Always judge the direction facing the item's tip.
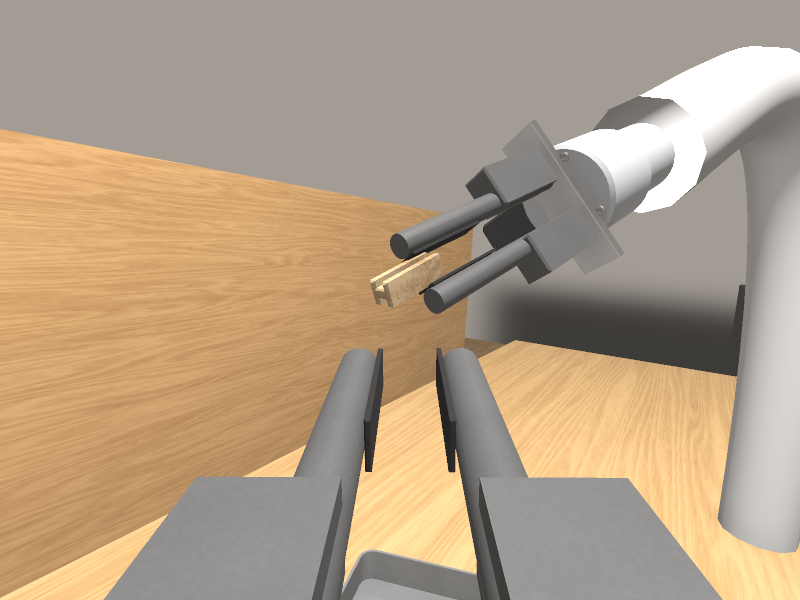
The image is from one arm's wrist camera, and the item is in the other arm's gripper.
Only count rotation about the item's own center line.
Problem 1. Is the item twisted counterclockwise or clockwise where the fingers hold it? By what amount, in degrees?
31° clockwise
